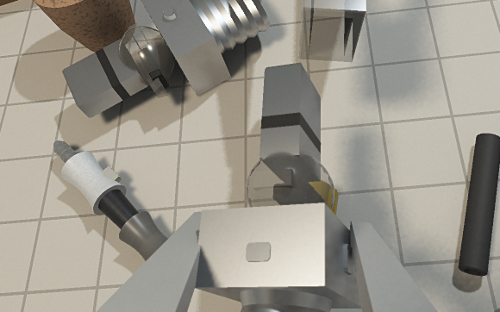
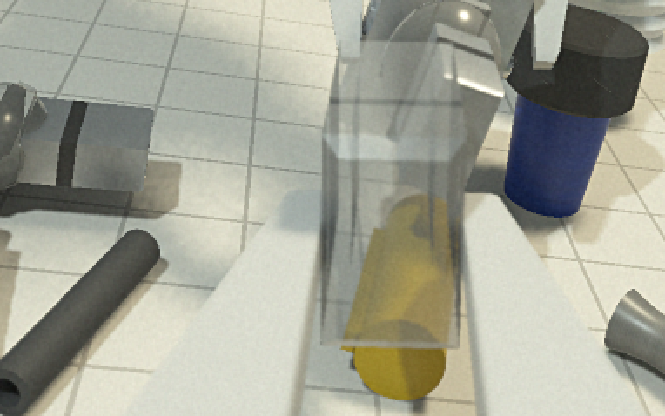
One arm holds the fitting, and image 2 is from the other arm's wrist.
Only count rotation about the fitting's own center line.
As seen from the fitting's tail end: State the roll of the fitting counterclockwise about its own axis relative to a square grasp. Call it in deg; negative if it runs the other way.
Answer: 19.4
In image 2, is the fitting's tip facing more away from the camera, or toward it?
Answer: Toward
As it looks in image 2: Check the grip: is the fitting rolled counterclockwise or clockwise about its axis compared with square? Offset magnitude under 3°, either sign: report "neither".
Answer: Clockwise
